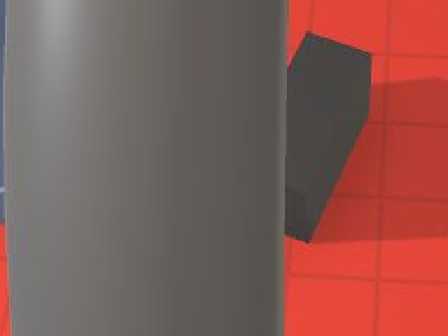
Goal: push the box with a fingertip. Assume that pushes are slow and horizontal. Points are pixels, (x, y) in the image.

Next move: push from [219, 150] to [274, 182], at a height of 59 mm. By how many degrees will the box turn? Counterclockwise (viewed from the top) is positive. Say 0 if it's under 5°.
29
